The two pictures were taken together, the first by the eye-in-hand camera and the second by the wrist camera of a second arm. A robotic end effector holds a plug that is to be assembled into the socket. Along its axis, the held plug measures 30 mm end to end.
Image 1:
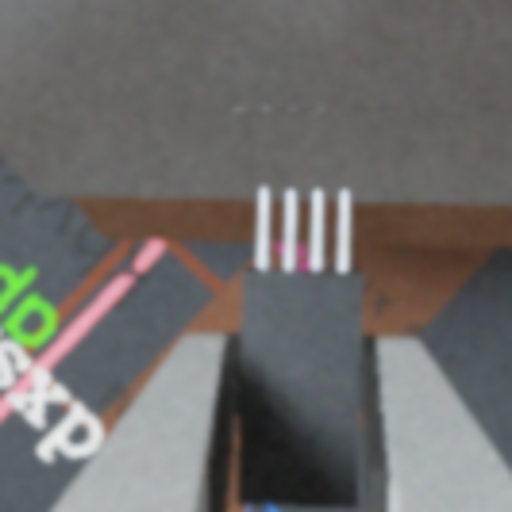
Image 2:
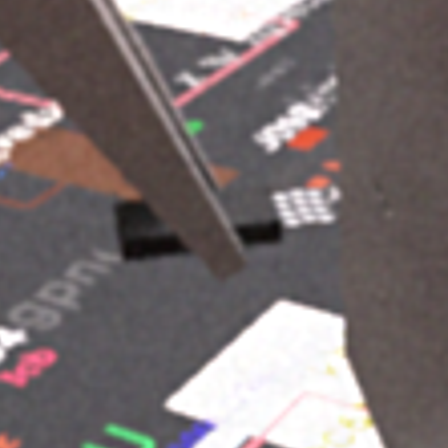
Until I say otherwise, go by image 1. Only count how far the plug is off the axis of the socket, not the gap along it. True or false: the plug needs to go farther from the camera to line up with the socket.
True
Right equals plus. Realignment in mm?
-3.0 mm
